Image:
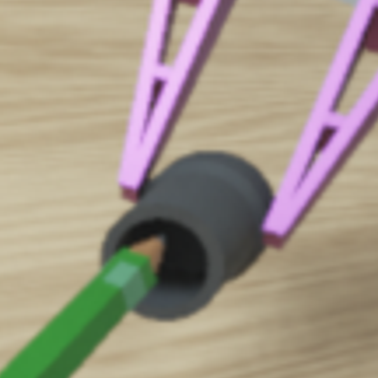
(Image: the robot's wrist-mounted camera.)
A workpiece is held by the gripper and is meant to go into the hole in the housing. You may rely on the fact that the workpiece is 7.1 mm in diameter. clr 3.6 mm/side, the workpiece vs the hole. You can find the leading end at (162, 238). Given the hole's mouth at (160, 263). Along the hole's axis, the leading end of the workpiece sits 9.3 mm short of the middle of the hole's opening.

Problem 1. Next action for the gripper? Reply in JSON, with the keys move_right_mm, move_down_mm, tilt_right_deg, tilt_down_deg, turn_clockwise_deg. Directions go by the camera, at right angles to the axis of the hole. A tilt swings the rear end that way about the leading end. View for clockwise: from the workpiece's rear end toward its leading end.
{"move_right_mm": -2.1, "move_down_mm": 6.8, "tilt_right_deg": 0, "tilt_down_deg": -3, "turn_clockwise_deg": 0}
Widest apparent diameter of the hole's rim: 97 px
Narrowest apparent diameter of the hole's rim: 89 px
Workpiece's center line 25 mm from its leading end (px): (108, 296)
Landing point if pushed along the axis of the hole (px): (179, 222)
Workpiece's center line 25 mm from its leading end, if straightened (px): (110, 289)
